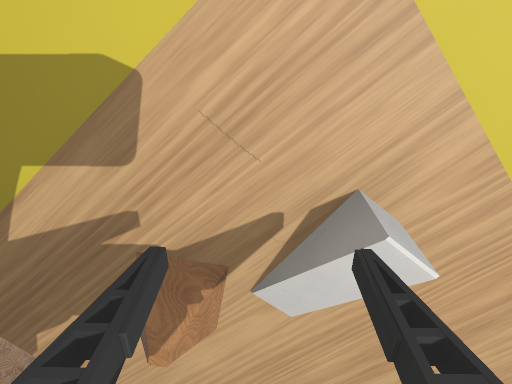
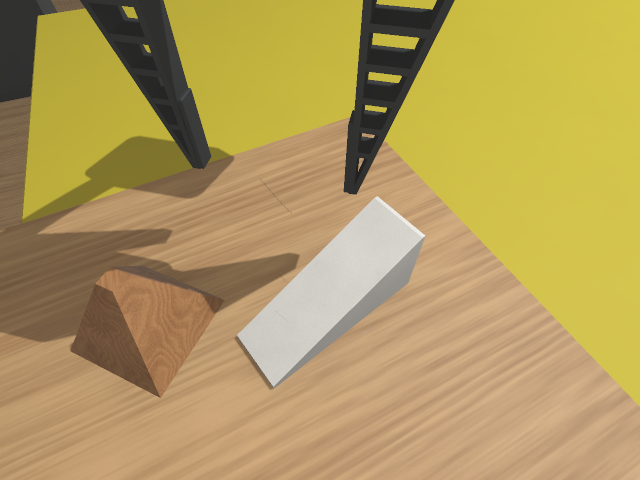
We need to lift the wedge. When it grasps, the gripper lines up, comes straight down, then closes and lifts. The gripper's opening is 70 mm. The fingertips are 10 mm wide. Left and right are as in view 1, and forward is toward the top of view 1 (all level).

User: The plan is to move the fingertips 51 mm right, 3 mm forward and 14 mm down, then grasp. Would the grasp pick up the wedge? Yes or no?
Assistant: No

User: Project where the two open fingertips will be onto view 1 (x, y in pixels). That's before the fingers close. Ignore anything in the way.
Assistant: (298, 230) and (469, 232)

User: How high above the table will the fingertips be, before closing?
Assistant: 38 mm

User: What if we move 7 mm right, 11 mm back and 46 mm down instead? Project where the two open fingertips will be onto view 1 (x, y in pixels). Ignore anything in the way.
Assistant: (207, 219) and (340, 220)

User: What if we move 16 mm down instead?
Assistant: (178, 233) and (342, 235)

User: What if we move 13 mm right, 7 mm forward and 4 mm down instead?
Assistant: (201, 235) and (386, 237)

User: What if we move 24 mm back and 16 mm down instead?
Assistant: (183, 276) and (336, 278)

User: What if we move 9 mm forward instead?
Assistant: (164, 236) and (356, 238)

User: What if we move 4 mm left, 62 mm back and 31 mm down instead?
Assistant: (188, 311) and (314, 313)

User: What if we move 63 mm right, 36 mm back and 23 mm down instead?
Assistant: (316, 287) and (460, 289)

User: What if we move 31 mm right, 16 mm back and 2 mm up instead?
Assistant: (250, 293) and (429, 295)
